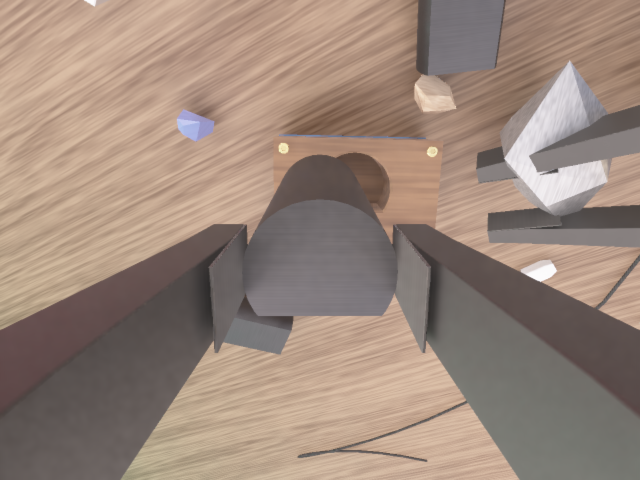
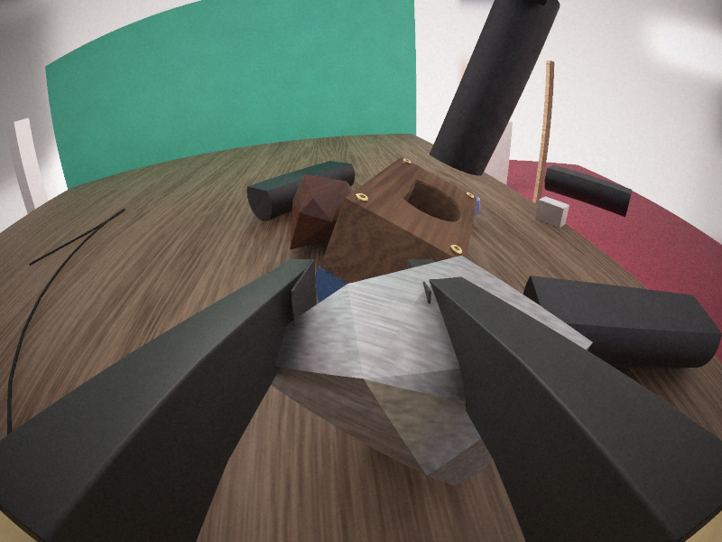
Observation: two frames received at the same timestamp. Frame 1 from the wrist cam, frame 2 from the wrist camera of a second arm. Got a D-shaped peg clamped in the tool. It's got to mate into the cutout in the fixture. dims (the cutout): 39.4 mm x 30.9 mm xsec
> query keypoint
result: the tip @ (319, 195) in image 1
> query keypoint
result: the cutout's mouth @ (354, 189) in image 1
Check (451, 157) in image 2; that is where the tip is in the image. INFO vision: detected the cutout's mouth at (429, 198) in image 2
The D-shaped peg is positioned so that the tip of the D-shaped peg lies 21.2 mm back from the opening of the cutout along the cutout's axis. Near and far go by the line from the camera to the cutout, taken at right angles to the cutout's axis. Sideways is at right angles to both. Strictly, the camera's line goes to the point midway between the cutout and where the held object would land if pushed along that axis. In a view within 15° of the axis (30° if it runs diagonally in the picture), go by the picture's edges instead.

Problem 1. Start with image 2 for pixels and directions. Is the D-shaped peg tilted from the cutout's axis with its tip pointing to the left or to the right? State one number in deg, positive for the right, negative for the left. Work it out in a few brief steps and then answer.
Tip at (451, 157)
50 mm back along its center line: (487, 78)
If it were straight, that would be at (491, 79)
The difference has a component of 3.8 px to the left
At about 1.93 px/mm, that's 3.8 / 1.93 = 2.0 mm
Its back end leans asin(2.0 / 50) = 2° that way, so its tip points to the right
Final answer: +2

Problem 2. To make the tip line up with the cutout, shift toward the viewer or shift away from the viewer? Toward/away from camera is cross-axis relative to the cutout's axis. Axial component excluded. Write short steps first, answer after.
Tip at (451, 157), cutout at (429, 198)
Gap along the axis ≈ 21.2 mm
Pushed straight in, it lands at (435, 188)
Its miss has a component of 11.1 px away from the viewer
Scale that way ≈ 0.6 px/mm
Offset = 11.1 / 0.6 = 18.5 mm
Final answer: toward

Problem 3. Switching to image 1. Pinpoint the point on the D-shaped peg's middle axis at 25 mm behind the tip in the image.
(319, 206)

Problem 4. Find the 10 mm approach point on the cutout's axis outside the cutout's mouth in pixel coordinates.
(355, 192)

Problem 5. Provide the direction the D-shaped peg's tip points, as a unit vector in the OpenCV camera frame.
[0.00, -0.29, 0.96]

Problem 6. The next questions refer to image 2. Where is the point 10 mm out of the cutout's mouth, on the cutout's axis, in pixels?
(437, 182)

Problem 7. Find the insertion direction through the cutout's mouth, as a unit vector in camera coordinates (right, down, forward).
[-0.33, 0.71, 0.62]

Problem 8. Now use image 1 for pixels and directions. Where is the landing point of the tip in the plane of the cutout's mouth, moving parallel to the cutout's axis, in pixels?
(319, 188)
